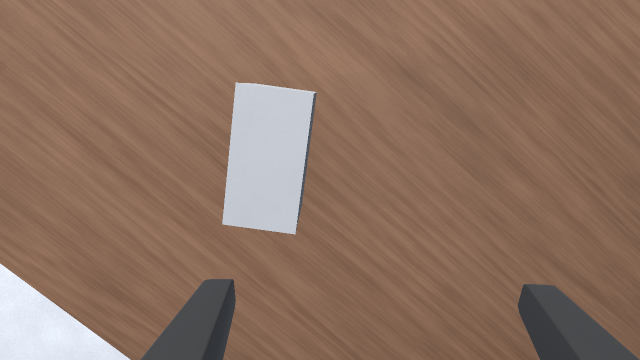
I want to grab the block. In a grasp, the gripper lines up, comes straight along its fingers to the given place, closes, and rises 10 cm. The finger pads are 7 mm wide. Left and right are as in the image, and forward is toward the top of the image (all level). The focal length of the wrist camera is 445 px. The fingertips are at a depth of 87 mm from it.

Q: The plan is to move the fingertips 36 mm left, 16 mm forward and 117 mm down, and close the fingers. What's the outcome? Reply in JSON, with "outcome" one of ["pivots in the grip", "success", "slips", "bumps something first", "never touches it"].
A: {"outcome": "success"}

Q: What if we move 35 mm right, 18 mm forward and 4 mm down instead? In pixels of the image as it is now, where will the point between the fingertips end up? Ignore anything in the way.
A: (557, 198)

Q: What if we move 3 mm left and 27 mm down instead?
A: (355, 245)

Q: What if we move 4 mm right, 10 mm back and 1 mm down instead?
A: (396, 334)

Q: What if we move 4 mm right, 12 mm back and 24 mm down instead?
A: (379, 294)

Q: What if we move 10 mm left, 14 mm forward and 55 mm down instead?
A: (327, 169)
